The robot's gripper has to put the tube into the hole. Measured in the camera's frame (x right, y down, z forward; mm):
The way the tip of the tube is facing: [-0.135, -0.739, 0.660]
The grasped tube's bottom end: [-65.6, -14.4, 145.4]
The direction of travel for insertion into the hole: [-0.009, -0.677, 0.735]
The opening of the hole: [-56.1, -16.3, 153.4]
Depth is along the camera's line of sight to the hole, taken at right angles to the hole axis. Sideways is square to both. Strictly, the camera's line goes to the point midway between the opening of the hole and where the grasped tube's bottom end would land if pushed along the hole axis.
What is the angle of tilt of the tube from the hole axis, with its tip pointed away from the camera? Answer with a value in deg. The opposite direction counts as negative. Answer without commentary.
-1

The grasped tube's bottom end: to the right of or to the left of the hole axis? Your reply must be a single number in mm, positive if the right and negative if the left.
-10.2

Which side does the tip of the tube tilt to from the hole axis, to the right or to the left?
Left
